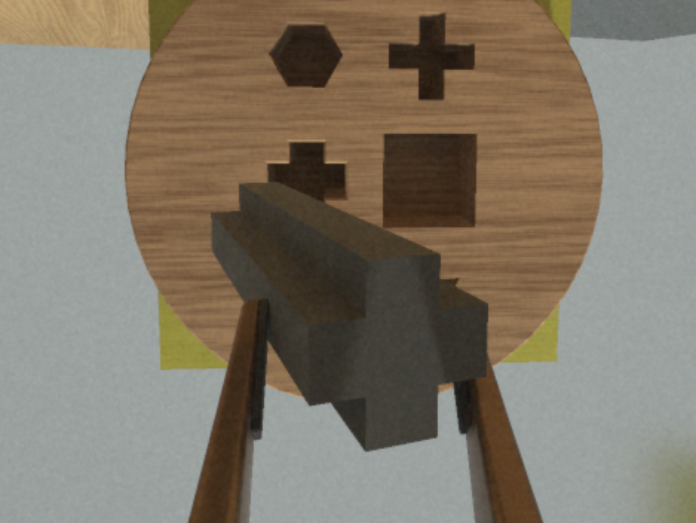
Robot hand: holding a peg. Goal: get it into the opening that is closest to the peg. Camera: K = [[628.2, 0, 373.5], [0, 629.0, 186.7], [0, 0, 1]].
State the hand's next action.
Tilt the peg's rear end 17° to the left, pivoting on its tip. Shift the peg 11.6 mm to the right and 8.5 mm toward the top of the picture. Then slide it straight in.
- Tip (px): (259, 229)
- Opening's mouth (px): (306, 181)
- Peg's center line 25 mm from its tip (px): (278, 246)
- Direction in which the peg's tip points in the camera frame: [-0.36, -0.11, 0.93]
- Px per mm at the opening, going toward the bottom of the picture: 2.8

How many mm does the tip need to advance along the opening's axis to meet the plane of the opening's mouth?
Hard to tell when looking along the axis: about 35 to 59 mm. A side view would settle it.
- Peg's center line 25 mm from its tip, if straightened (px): (247, 247)
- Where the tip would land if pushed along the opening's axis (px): (274, 204)
